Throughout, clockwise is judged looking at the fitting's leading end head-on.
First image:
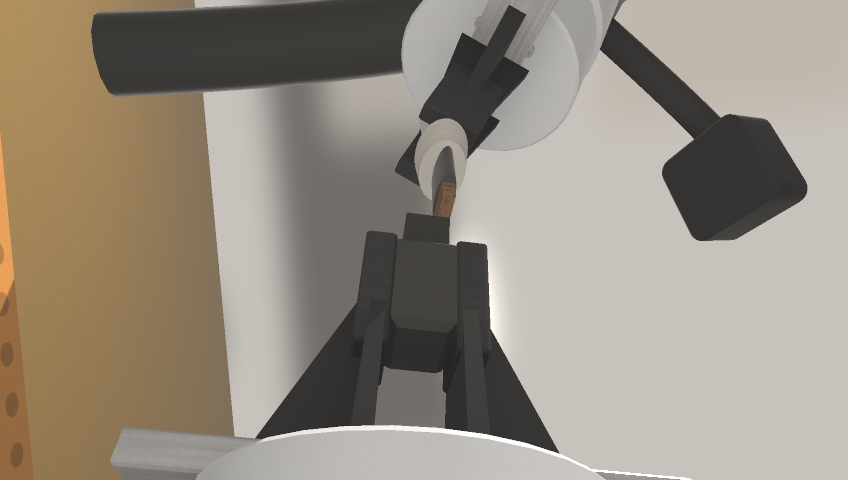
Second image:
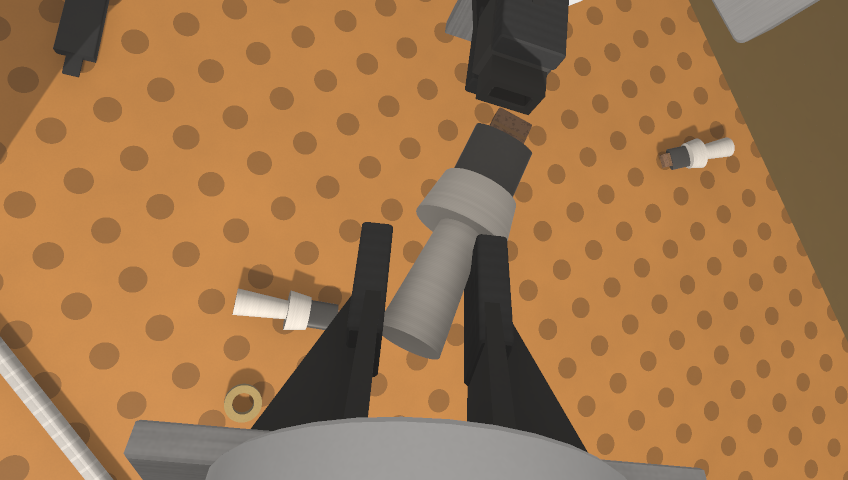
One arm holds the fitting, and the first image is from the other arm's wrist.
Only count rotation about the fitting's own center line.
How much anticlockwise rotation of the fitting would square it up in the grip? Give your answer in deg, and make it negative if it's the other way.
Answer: -9
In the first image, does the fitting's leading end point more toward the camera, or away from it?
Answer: Toward
